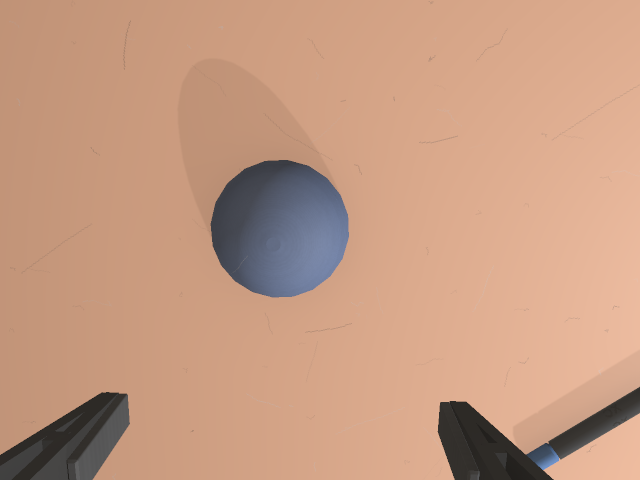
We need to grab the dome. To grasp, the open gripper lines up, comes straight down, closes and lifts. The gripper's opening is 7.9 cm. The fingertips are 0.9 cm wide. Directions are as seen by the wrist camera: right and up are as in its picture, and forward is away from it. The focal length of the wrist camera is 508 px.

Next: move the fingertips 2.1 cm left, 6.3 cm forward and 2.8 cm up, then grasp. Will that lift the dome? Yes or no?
No

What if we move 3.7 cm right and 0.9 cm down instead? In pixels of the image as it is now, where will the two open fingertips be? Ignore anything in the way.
(272, 444) and (582, 452)

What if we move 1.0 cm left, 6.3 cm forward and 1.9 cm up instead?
(165, 304) and (373, 309)
